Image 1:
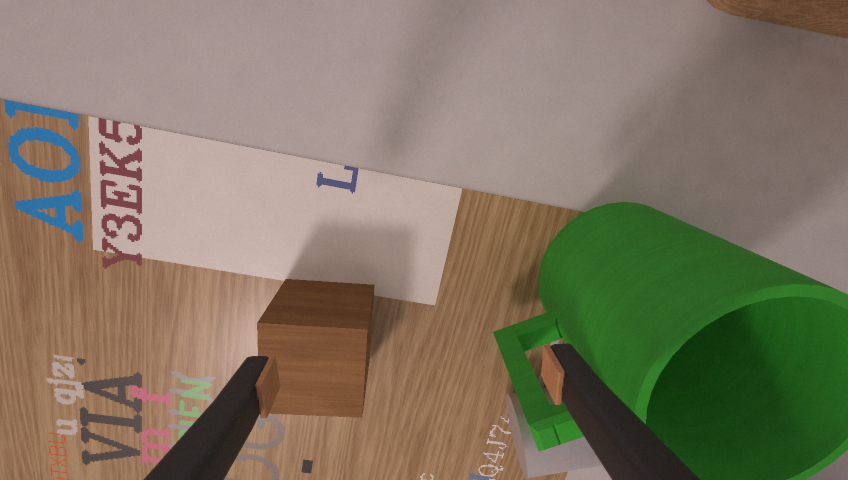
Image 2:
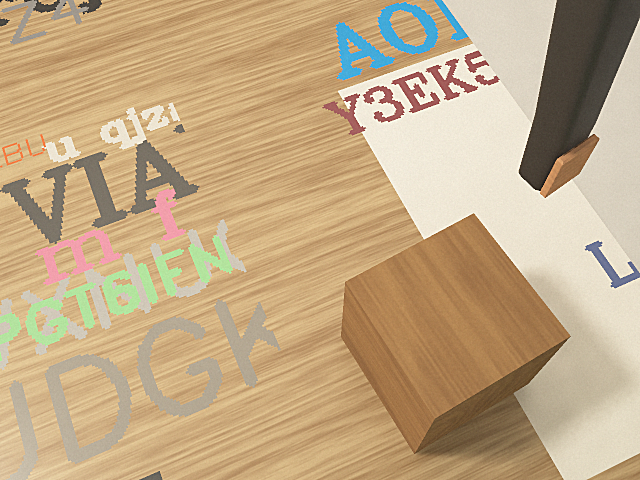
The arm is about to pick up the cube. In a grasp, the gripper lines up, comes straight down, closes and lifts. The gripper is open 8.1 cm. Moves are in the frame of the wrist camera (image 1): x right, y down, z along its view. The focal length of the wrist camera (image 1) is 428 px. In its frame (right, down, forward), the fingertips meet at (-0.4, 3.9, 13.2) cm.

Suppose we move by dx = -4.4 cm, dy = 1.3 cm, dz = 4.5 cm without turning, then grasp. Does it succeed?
Yes
